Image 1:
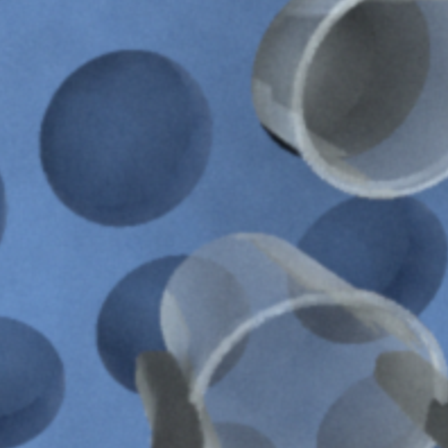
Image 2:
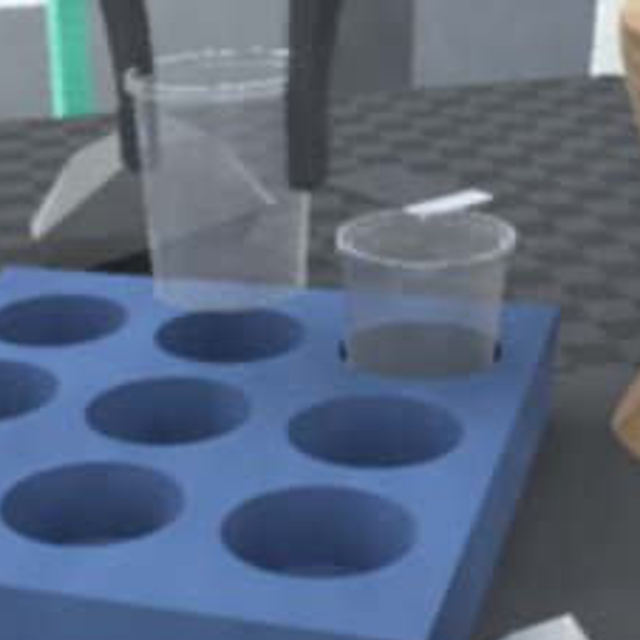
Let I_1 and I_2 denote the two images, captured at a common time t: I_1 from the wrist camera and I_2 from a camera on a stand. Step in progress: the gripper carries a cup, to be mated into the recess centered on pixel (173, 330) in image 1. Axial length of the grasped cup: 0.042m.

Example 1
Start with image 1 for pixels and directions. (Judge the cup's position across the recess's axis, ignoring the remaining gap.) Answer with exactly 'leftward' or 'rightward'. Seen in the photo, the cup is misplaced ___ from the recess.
rightward
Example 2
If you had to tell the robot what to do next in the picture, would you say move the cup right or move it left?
I'd say move it left.
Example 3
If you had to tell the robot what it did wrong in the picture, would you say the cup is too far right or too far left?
I'd say it's too far right.
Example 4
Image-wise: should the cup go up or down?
Down
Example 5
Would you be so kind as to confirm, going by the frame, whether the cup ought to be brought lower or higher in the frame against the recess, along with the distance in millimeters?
Lower, 14 mm
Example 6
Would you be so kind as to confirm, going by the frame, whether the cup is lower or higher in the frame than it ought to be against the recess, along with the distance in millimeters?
Higher, 14 mm
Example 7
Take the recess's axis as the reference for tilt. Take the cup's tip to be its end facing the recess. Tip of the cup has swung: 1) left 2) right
2
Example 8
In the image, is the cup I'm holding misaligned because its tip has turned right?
Yes
